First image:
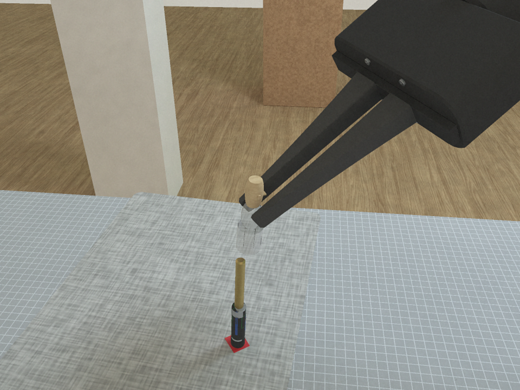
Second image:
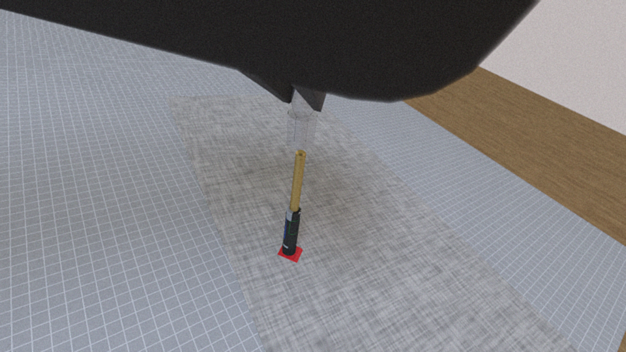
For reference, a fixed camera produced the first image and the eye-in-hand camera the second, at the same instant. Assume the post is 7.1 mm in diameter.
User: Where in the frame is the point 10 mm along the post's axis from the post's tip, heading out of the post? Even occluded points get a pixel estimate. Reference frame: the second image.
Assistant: (302, 138)

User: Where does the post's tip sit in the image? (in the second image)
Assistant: (301, 151)

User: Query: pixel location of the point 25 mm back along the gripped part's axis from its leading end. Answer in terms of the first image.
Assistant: (251, 219)

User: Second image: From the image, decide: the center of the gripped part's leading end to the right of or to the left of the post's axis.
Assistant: Left

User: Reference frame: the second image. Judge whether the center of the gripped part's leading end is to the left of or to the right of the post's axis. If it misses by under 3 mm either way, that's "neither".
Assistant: neither

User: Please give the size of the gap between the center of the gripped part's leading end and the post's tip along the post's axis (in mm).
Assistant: 10.8

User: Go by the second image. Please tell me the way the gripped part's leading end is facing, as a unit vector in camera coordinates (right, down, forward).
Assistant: [-0.11, 0.77, 0.62]

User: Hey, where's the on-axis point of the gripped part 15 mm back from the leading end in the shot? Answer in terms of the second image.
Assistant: (301, 120)

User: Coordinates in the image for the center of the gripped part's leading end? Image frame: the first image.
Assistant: (248, 246)

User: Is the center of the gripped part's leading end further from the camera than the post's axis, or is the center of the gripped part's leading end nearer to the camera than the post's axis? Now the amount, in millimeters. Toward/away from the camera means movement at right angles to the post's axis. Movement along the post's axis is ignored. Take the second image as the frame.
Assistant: 5.7 mm nearer

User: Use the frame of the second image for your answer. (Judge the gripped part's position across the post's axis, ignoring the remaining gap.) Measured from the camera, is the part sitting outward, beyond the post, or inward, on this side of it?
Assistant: Inward

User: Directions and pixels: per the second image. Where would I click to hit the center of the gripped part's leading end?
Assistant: (299, 141)

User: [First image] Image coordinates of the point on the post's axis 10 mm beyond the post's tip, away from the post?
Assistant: (240, 249)

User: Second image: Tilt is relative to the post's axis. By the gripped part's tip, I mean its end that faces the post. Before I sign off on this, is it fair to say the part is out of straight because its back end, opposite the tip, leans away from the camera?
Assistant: No

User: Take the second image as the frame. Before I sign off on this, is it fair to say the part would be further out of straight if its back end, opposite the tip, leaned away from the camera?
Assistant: No

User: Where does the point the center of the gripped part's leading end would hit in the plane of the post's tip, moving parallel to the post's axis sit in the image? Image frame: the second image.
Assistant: (298, 155)

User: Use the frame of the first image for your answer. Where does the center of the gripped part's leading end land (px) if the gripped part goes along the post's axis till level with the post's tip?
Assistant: (247, 257)

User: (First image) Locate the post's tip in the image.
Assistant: (240, 259)
